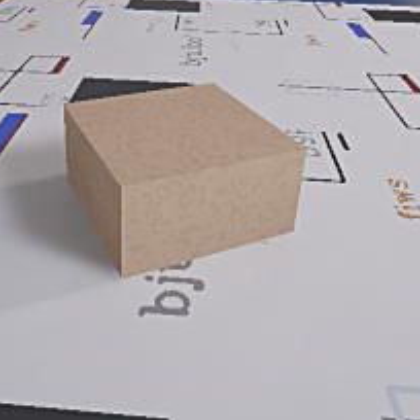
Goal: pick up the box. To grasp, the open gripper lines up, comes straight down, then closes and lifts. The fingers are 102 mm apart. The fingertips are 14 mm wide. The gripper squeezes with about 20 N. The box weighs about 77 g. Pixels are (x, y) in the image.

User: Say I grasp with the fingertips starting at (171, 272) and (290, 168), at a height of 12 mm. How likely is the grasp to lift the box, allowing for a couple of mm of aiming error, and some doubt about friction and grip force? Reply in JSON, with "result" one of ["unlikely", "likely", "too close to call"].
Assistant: {"result": "unlikely"}
